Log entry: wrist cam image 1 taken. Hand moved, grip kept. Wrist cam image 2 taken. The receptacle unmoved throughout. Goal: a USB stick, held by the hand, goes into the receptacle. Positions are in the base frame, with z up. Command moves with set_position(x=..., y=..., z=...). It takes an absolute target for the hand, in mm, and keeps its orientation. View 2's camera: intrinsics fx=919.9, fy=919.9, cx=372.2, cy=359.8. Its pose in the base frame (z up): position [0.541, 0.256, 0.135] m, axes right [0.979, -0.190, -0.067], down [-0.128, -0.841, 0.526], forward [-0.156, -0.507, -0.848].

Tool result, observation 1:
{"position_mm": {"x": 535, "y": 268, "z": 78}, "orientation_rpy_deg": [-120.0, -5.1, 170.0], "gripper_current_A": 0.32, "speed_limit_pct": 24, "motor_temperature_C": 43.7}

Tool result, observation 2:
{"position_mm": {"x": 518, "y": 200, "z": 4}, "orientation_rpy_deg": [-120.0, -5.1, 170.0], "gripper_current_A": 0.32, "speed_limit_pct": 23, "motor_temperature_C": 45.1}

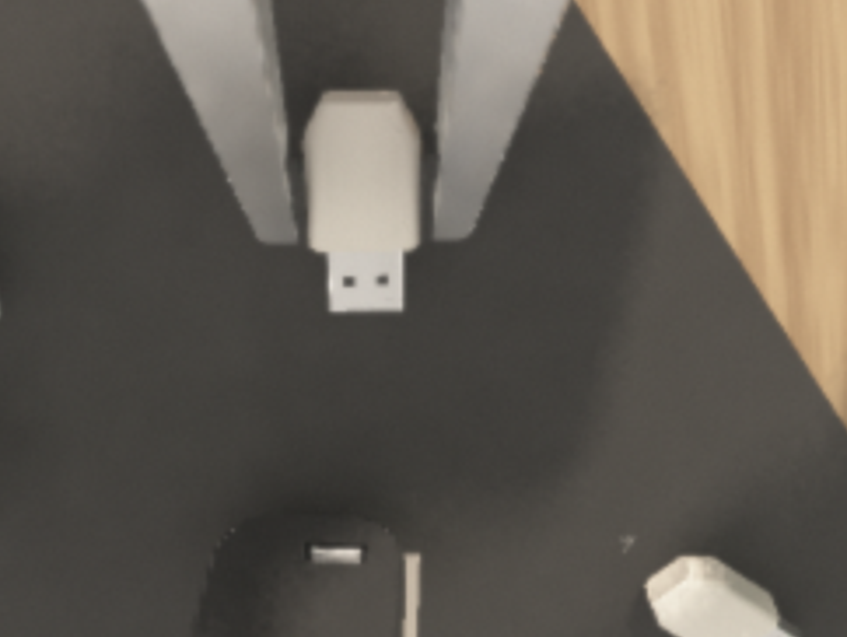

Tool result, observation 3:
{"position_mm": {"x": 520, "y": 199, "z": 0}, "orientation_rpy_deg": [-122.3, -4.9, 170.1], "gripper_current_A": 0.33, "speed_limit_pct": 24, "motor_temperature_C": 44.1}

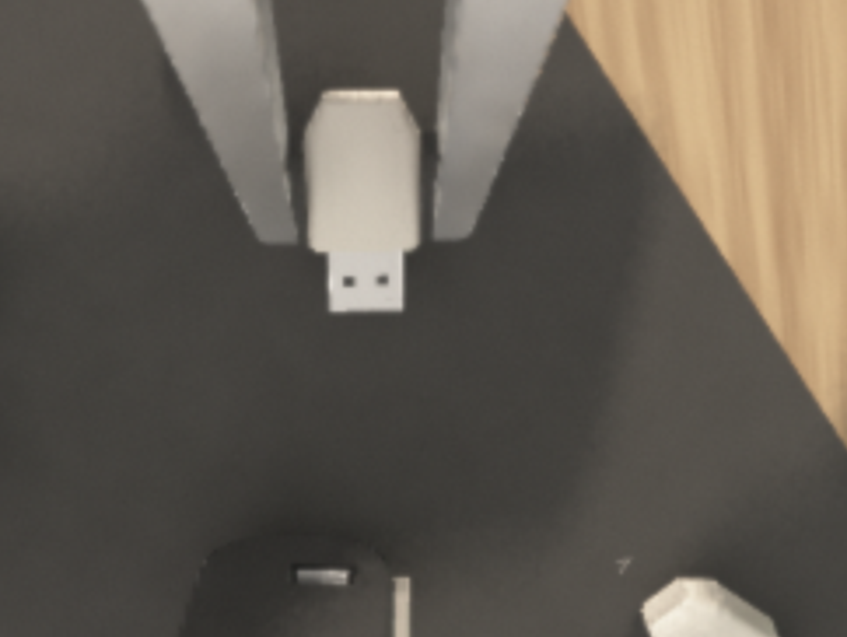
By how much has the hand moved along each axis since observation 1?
{"x": -15, "y": -69, "z": -78}
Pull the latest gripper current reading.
0.33 A
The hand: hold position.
set_position(x=520, y=199, z=0)
